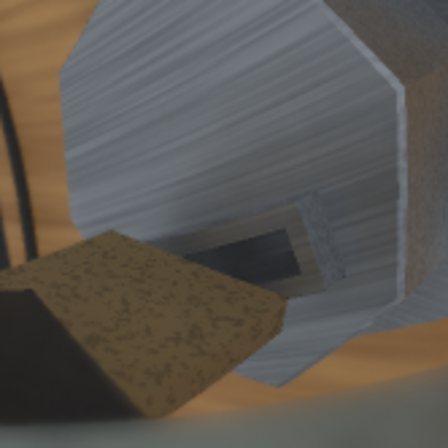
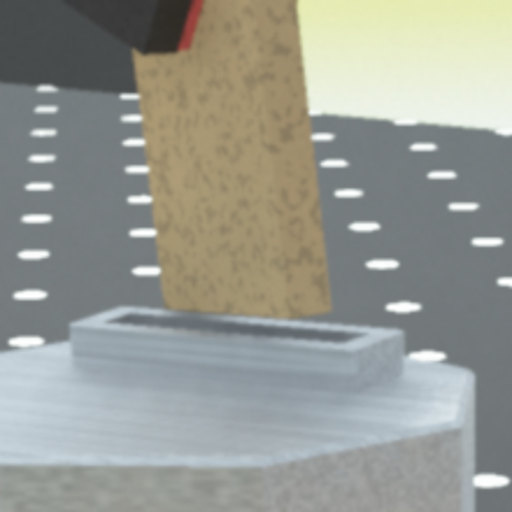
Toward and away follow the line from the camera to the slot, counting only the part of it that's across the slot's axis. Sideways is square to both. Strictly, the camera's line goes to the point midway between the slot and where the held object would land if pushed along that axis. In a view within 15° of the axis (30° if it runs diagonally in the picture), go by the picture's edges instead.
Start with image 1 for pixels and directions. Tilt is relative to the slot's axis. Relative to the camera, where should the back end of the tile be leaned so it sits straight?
Away from the camera

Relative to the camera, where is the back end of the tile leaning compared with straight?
Toward the camera

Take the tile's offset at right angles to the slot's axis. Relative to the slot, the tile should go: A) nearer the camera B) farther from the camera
A

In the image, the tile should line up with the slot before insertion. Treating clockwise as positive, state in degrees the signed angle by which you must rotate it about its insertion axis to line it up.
-32°
